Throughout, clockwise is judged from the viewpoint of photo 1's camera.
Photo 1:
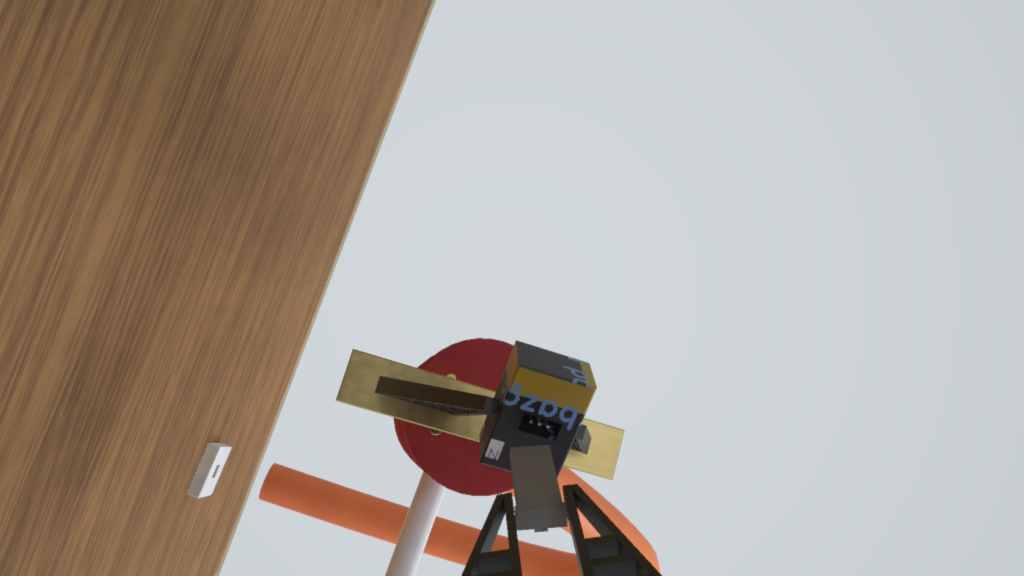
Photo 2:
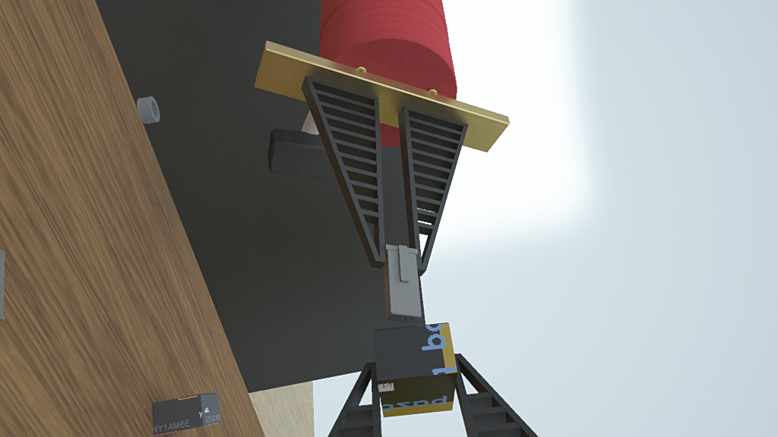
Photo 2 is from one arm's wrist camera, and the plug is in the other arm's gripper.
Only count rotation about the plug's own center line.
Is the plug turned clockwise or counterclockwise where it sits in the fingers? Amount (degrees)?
4 degrees clockwise
